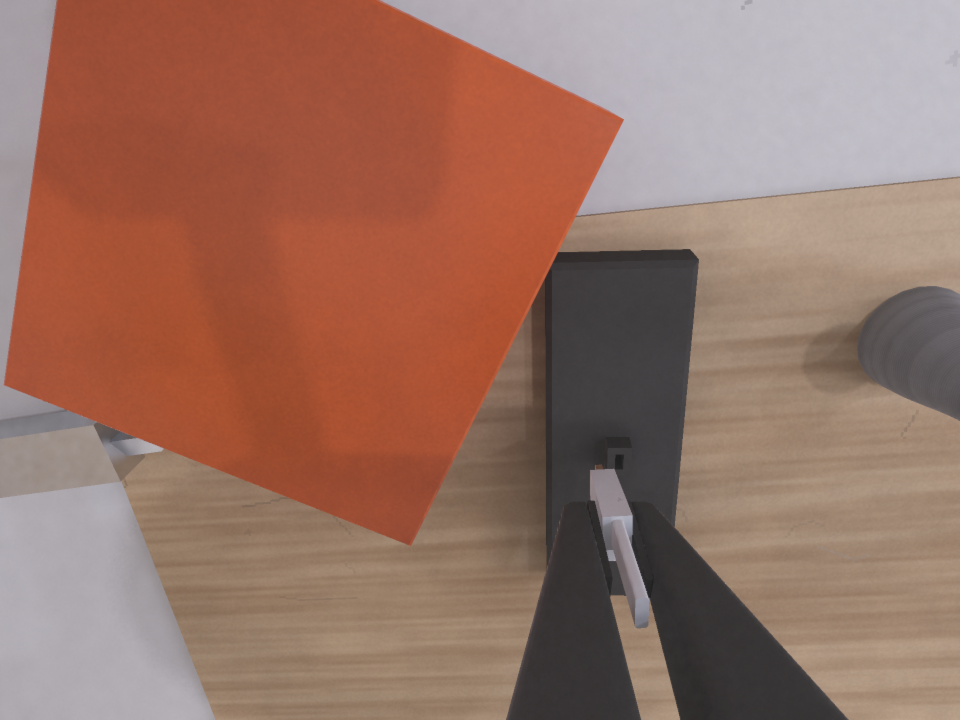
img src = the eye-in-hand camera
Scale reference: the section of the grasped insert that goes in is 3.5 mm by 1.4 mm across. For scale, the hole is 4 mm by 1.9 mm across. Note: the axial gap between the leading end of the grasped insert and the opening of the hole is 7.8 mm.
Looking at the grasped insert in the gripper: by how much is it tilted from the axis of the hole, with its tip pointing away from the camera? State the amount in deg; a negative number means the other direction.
0
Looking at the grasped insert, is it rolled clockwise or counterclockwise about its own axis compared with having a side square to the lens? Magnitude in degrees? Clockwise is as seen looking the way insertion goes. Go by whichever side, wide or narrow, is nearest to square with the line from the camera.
clockwise, 14°
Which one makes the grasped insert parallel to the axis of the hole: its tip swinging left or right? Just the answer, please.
right
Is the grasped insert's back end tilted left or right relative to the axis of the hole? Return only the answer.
right
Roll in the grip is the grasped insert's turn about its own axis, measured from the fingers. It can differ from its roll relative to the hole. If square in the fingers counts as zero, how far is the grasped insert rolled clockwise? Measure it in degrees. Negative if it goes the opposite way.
-4
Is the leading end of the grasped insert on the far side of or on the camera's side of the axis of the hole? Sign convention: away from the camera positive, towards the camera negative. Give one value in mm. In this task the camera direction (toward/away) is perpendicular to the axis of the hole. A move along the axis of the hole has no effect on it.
-4
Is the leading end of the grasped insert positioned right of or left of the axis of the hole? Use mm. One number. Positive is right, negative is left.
-5
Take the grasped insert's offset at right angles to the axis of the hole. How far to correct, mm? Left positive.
-5 mm
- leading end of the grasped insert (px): (598, 471)
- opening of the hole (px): (619, 461)
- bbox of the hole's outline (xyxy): [614, 454, 623, 469]
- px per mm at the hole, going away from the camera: 3.7
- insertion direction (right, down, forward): [0.07, -0.40, 0.91]
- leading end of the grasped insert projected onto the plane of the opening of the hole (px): (595, 452)
